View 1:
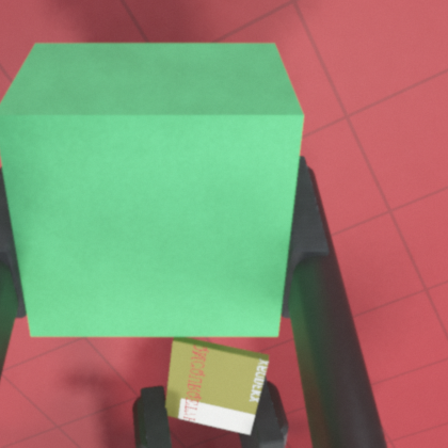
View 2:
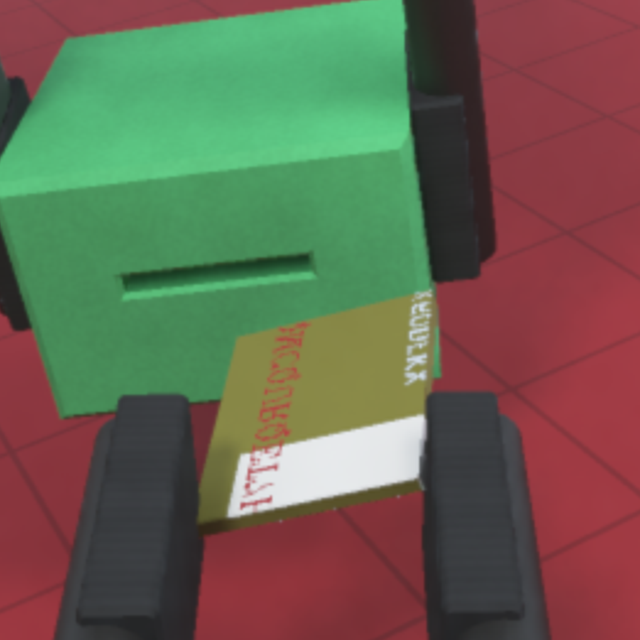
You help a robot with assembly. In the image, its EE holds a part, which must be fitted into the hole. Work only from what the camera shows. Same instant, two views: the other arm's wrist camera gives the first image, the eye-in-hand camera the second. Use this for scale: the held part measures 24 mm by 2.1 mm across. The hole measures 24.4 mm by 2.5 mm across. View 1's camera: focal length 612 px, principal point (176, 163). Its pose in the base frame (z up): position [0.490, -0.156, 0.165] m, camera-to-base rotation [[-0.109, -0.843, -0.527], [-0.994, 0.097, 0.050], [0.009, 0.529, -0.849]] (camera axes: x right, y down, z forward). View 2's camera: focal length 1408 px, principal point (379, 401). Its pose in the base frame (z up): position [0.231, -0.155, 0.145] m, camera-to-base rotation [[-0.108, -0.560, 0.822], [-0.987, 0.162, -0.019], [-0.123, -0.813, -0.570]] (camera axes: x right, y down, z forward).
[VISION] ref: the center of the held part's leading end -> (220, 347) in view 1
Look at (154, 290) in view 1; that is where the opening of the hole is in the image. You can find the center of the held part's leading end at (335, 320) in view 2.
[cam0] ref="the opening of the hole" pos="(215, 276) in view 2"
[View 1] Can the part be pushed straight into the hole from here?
Not yet. Swing the part's rear end 4° right and 4° closer to the camera, pivoting on its leading end. Turn it 11° clockwise, as seen from its rear end. Move the part 16.2 mm left and 1.1 mm farther from the camera. Then slide it straight in.

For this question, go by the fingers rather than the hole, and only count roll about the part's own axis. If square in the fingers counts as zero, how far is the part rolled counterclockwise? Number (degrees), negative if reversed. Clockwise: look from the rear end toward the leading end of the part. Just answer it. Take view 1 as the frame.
19
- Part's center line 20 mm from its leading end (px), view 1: (212, 395)
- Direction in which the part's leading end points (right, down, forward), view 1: [0.08, -0.82, -0.57]
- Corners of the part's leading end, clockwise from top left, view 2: (237, 336), (431, 288), (437, 303), (244, 350)
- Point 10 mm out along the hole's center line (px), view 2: (207, 316)
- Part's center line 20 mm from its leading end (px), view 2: (318, 430)
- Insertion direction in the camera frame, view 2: [0.00, -0.56, 0.83]
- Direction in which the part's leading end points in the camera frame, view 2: [0.07, -0.62, 0.78]
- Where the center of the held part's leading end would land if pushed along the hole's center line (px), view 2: (339, 250)
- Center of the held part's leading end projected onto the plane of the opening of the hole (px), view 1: (223, 295)
